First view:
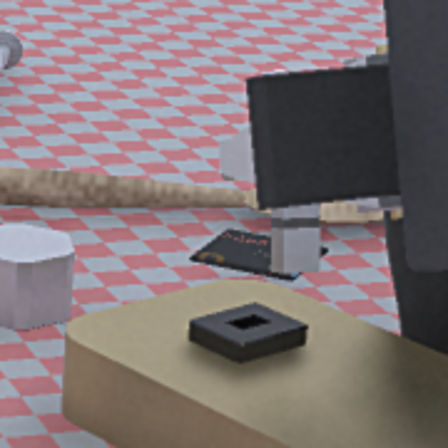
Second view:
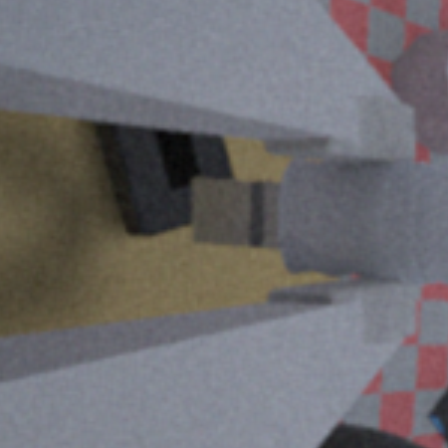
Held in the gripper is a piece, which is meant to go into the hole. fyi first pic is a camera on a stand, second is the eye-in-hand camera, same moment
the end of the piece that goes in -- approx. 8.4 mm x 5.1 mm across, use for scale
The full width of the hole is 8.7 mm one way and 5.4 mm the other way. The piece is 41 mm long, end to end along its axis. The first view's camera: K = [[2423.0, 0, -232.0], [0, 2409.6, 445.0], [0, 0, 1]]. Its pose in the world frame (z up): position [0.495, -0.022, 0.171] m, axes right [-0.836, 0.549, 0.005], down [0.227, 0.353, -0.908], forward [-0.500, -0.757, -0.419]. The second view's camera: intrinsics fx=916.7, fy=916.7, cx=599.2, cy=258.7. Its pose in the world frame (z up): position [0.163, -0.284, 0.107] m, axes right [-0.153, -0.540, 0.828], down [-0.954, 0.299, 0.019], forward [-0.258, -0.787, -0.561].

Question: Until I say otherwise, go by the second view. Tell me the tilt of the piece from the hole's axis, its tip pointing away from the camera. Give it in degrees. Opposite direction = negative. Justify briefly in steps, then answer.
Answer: If it were straight, the piece would be seen about 33° from end-on
It's seen about 48° from end-on
Its tail end leans 48 - 33 = 15° further from the camera, so its tip points nearer to the camera
Final answer: -15

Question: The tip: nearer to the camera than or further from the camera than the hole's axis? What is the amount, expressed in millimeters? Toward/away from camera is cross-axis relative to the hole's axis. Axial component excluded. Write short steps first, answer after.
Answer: The second view: tip at (206, 210), hole at (179, 157)
The first view: tip at (294, 271), hole at (248, 322)
Let g be the gap along the axis, d the offset away from the second view's camera, and s the offset downward in the second view
s ≈ 7.4 mm
In the second view it looks 2.4 mm out along the axis: 0.52 g + 0.85 d - 0.04 s = 2.4
In the first view it looks 11.2 mm out along the axis: 0.93 g + 0.3 d + 0.21 s = 11.2
Solving: g = 11.6 mm, d = -4.0 mm
Final answer: 4.0 mm nearer

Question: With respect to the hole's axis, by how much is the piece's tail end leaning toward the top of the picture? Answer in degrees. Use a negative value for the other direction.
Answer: -5

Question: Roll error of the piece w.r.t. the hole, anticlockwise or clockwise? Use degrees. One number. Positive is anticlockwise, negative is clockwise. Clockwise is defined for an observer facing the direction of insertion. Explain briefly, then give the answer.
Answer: Across its tip, its midline runs from (205, 240) to (206, 179)
Matched to the hole, that would run from (211, 238) to (201, 180)
So it's rolled about 15° clockwise
Final answer: -15
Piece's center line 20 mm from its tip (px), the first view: (296, 175)
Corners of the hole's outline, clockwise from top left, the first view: (224, 322), (254, 314), (272, 322), (242, 330)
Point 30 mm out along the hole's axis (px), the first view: (261, 186)
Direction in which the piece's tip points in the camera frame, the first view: [0.02, 0.99, 0.16]
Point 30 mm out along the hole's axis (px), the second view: (316, 146)
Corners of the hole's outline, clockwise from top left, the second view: (153, 130), (187, 123), (203, 182), (170, 191)
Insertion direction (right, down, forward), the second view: [-0.83, -0.02, 0.56]
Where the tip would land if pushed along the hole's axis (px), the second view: (157, 211)
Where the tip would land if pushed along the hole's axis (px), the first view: (289, 323)
